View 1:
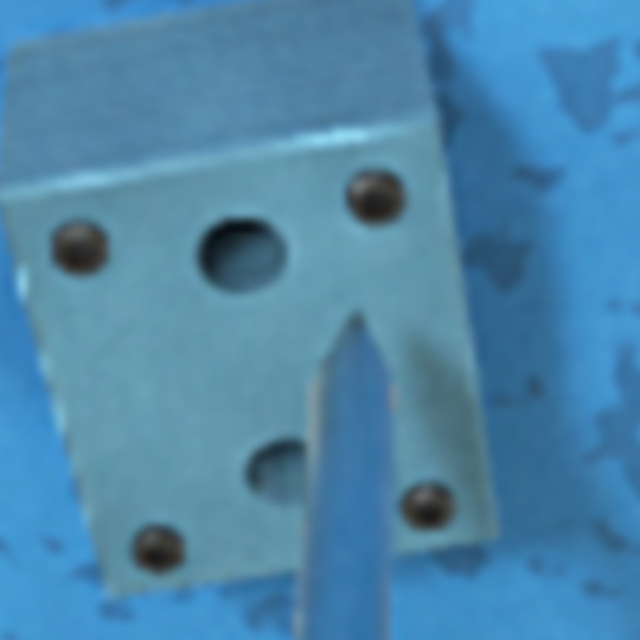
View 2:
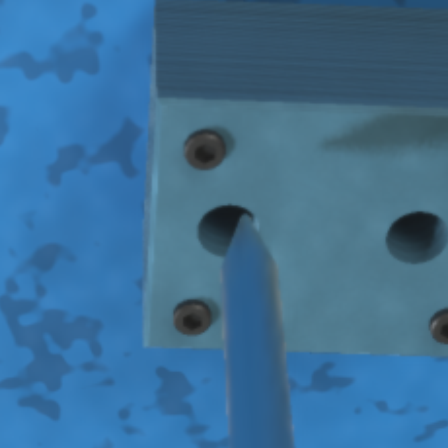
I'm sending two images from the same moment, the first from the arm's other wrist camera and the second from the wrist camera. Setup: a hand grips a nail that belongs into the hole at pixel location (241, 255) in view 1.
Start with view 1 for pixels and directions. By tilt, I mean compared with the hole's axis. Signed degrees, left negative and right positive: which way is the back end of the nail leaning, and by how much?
-6°
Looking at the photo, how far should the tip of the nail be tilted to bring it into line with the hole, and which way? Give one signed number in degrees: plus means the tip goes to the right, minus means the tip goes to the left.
-6°
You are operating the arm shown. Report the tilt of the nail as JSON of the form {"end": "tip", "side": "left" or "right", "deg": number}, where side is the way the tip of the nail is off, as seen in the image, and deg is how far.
{"end": "tip", "side": "right", "deg": 6}
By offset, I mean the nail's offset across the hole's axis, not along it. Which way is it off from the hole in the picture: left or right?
Right
